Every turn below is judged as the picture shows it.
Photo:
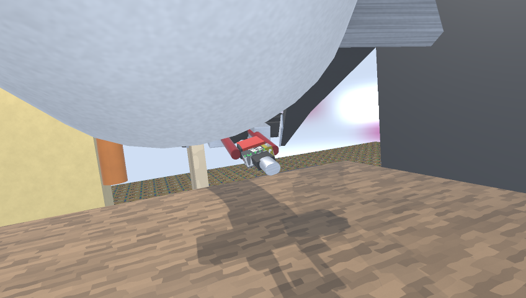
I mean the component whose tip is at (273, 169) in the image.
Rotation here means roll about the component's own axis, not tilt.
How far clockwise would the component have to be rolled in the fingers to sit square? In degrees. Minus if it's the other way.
14.2
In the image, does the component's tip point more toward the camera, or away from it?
toward
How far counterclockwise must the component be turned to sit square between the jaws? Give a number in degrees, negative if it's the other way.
-14.2
